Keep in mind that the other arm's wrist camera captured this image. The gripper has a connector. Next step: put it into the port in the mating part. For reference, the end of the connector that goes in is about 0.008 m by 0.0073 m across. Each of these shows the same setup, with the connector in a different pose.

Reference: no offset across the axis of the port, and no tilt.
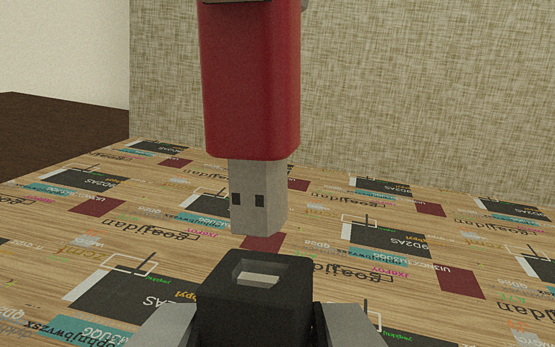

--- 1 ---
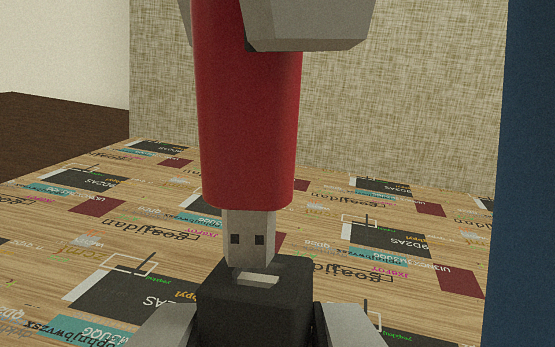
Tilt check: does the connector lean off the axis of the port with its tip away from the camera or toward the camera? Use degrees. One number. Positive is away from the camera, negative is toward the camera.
14.0
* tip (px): [249, 252]
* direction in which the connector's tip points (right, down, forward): [-0.04, 0.86, 0.51]

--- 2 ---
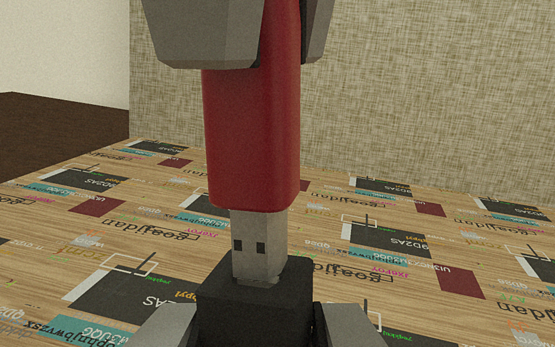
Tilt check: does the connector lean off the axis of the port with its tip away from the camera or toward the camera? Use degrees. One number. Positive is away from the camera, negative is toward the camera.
0.2
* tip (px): [257, 268]
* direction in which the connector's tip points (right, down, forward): [0.01, 0.96, 0.29]

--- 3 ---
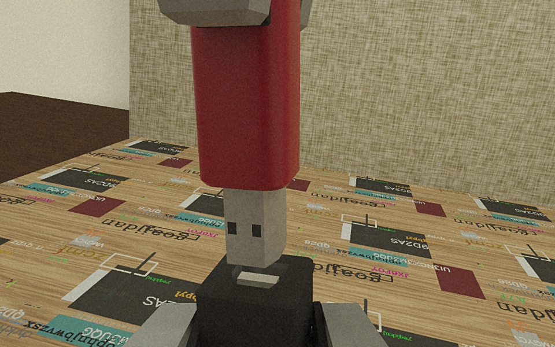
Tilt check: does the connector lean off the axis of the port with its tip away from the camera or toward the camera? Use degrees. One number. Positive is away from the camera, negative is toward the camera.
0.0
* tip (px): [254, 254]
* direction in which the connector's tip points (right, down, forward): [0.01, 0.96, 0.29]
